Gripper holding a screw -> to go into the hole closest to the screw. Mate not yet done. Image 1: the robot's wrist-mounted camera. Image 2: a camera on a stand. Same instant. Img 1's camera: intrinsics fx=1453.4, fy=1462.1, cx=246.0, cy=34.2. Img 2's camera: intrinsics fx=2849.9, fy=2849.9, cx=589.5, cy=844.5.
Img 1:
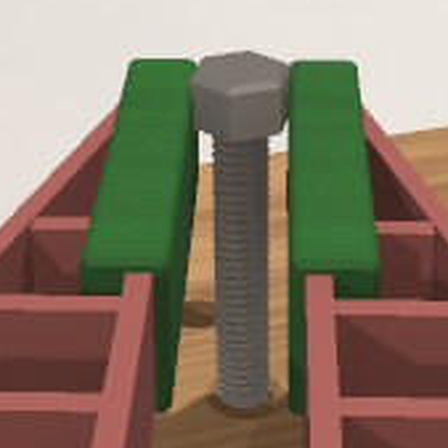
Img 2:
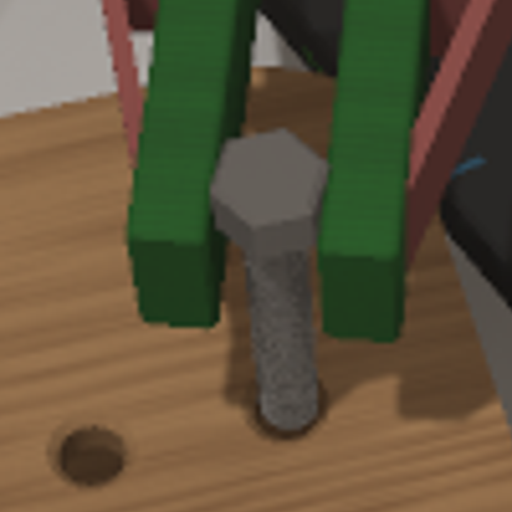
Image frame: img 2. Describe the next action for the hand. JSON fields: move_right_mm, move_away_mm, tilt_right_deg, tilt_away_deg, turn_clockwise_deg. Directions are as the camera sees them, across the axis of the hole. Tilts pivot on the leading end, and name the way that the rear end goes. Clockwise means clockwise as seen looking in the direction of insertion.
{"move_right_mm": -0.3, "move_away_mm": 0.1, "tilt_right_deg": 0, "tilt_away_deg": 0, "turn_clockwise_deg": 0}
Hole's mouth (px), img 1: [245, 394]
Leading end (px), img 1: [242, 392]
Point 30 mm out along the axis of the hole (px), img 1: [245, 95]
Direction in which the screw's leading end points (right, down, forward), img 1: [0.01, 0.93, 0.37]
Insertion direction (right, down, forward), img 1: [0.00, 0.93, 0.37]
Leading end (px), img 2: [289, 404]
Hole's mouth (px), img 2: [285, 405]
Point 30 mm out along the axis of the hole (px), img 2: [264, 191]
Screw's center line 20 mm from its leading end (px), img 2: [277, 268]
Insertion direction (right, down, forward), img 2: [-0.05, 0.38, 0.92]
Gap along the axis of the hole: 0.2 mm
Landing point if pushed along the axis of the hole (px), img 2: [289, 405]
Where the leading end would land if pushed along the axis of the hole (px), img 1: [242, 394]
